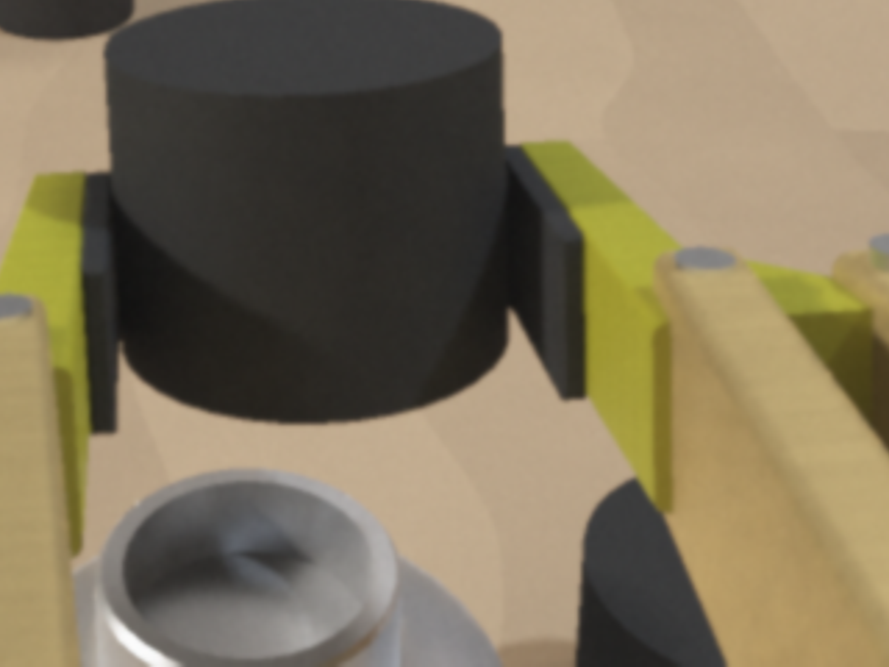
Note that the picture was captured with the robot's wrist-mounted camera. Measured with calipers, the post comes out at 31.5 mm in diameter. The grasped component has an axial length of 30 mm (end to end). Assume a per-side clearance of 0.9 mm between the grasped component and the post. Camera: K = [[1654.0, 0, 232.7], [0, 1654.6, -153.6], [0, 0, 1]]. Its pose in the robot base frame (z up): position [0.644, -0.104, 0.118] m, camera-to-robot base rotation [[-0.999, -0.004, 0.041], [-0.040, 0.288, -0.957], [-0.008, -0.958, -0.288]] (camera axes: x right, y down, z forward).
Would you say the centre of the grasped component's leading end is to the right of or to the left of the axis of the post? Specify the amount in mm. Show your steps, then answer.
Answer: Lower end at (314, 332), post at (248, 563)
Gap along the axis ≈ 27.3 mm
Pushed straight on, it lands at (312, 566)
Its miss has a component of 64.5 px to the right
Scale that way ≈ 9.78 px/mm
Offset = 64.5 / 9.78 = 6.6 mm
Final answer: 6.6 mm right
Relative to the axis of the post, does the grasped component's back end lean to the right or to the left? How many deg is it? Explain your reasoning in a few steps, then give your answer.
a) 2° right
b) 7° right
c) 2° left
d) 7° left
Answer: Lower end at (314, 332)
20 mm back along its center line: (305, 134)
If it were straight, that would be at (315, 146)
The difference has a component of 8.9 px to the left
At about 10.56 px/mm, that's 8.9 / 10.56 = 0.8 mm
Its back end leans asin(0.8 / 20) = 2° that way, so its lower end points to the right
Final answer: c
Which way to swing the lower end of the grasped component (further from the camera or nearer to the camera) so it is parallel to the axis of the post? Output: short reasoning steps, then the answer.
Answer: If it were straight, the grasped component would be seen about 57° from end-on
It's seen about 66° from end-on
Its back end leans 66 - 57 = 9° further from the camera, so its lower end points nearer to the camera
Final answer: further
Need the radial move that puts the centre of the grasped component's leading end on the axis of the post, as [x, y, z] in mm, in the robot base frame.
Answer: [6.6, -0.2, 0.0]
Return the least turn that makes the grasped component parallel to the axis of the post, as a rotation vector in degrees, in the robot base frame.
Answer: [-9, -3, 0]
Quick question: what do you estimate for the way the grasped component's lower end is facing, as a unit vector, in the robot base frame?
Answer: [-0.04, 0.15, -0.99]
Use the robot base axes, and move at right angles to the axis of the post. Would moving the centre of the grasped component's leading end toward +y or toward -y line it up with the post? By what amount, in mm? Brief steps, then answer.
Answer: Move to the right ≈ -6.6 mm, along [-1.00, -0.01, 0.00]
Move further from the camera ≈ 0.3 mm, along [0.01, -1.00, 0.00]
y: -6.6 × -0.01 + 0.3 × -1.0 = -0.2 mm
Final answer: 0.2 mm -y
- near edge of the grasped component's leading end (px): (317, 426)
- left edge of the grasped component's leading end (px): (121, 338)
